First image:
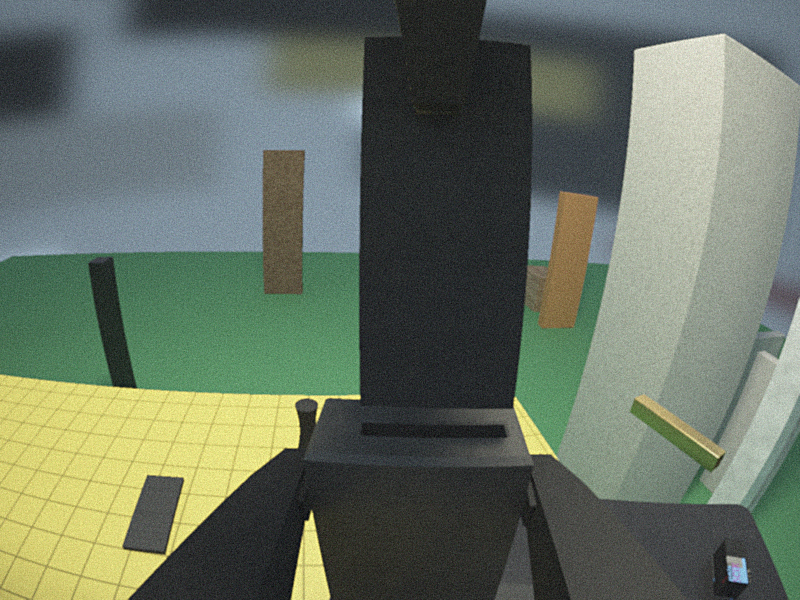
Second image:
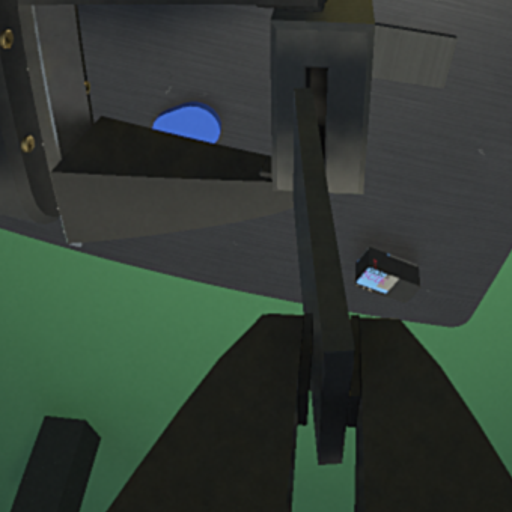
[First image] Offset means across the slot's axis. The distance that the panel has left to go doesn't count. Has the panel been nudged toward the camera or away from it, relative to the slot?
Toward it

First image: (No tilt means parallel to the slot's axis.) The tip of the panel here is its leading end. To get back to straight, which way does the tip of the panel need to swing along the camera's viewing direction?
Away from the camera
